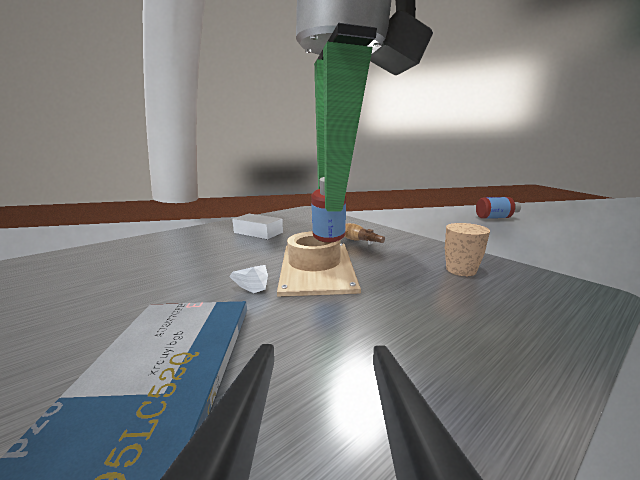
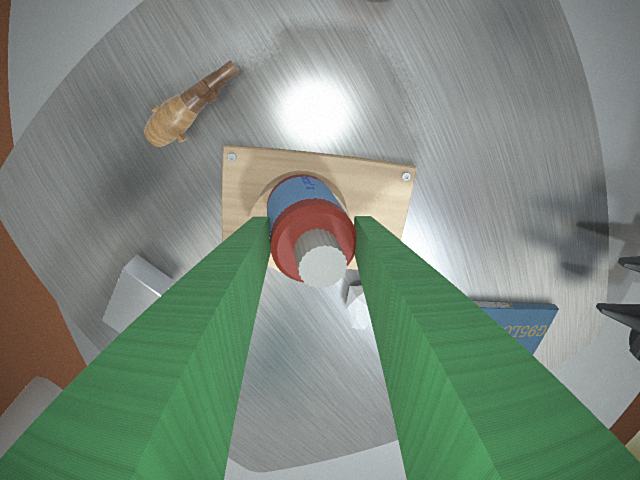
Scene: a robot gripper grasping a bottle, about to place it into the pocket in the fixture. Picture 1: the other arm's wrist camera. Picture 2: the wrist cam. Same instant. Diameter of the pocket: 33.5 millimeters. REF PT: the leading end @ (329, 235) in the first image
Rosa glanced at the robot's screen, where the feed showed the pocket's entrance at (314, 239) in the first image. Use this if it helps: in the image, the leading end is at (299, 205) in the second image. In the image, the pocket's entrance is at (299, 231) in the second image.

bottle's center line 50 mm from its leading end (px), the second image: (320, 261)
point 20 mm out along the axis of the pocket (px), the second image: (296, 250)
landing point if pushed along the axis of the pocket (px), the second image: (300, 203)
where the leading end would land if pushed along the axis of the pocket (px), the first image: (329, 238)

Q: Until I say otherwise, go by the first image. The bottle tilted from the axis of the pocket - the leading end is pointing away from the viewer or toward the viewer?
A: away

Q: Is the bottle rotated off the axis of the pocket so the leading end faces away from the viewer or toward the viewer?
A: away

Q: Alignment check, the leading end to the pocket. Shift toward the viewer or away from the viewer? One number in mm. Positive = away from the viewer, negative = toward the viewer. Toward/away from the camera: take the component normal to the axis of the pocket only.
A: -1.4
